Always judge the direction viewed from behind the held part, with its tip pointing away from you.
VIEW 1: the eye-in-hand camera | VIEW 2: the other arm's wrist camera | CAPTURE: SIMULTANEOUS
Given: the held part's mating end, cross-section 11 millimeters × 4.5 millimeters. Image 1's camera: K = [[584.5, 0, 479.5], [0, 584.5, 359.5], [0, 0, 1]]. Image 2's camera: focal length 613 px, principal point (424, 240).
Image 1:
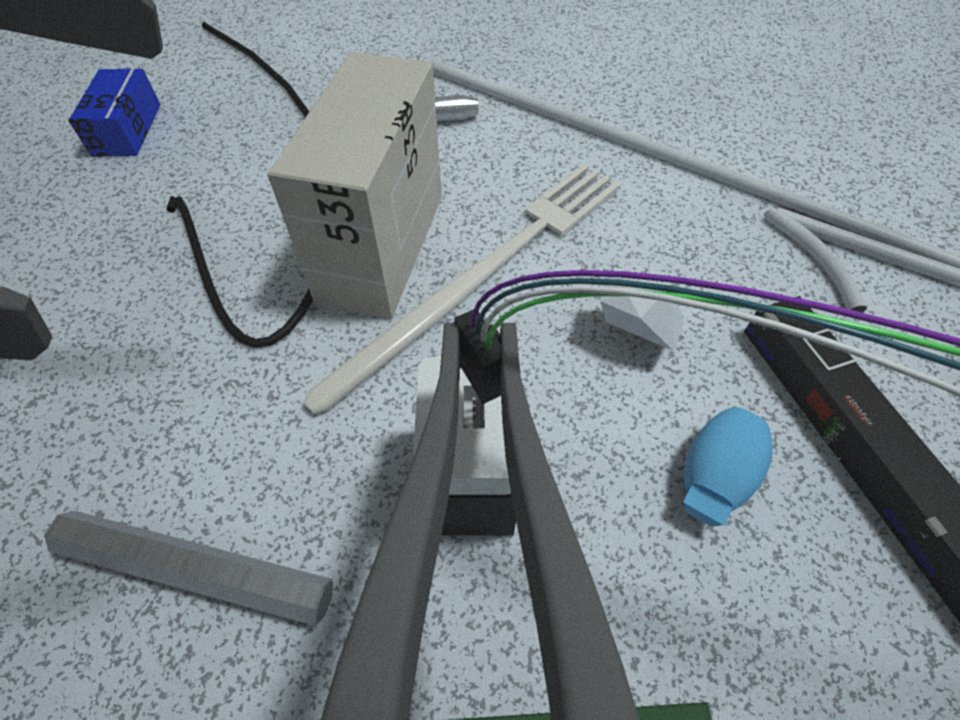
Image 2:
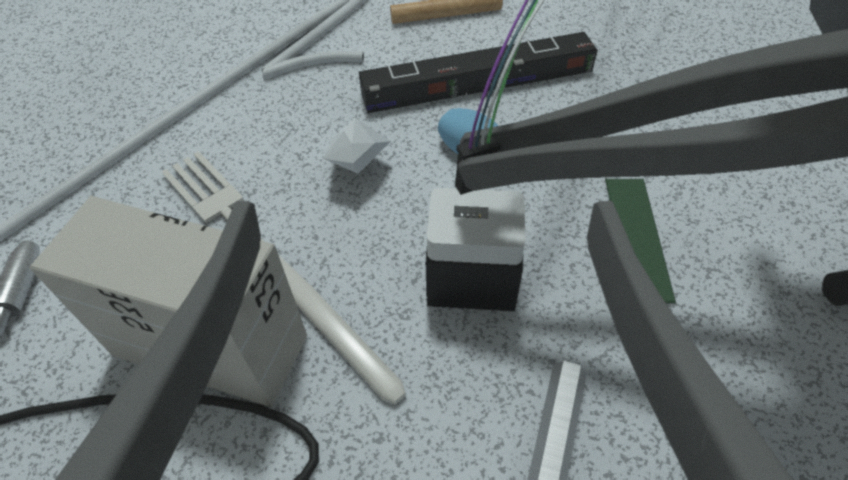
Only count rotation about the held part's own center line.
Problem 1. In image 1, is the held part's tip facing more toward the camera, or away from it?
away
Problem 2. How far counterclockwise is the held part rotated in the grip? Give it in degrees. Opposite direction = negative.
28
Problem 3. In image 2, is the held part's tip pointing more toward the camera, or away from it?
away
